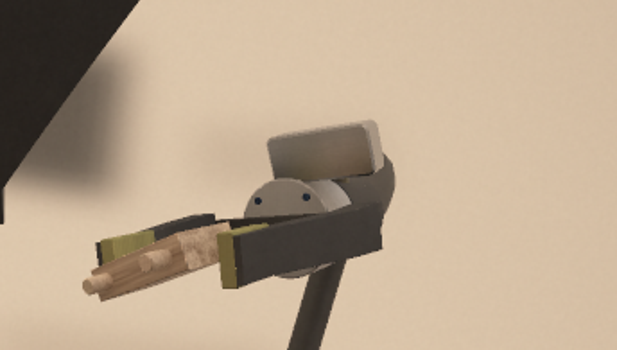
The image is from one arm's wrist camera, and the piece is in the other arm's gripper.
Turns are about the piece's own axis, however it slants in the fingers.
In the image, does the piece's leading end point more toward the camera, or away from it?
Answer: Toward
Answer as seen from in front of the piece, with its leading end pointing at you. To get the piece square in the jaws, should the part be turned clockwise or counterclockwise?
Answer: Clockwise
